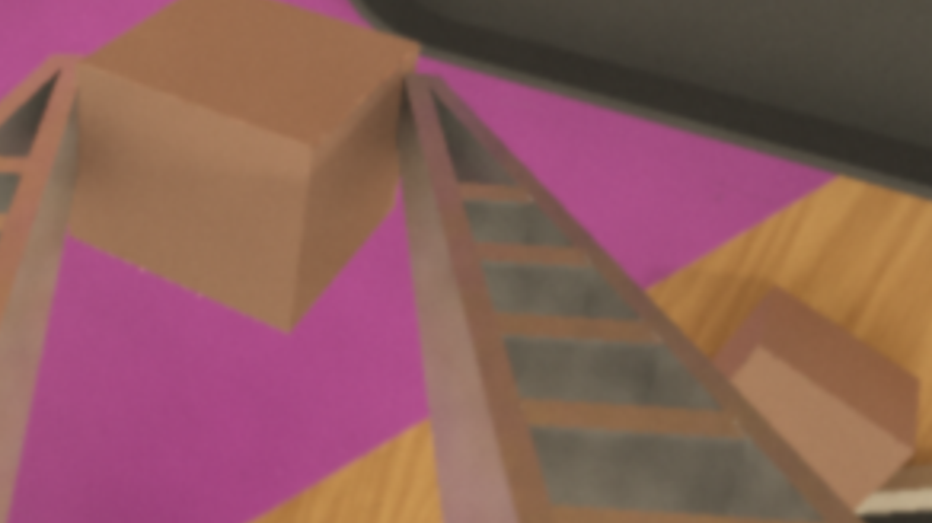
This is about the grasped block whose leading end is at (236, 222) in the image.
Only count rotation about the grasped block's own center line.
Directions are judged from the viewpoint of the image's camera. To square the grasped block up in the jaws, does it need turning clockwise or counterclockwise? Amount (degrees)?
27.8 deg counterclockwise
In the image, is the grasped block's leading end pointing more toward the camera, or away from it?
Away
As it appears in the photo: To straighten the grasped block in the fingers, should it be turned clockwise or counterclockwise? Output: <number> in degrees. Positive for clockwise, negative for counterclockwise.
-27.8
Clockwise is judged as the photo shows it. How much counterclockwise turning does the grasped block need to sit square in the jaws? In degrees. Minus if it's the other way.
27.8
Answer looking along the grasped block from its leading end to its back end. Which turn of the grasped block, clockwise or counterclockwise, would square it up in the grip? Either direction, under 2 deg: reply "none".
Clockwise
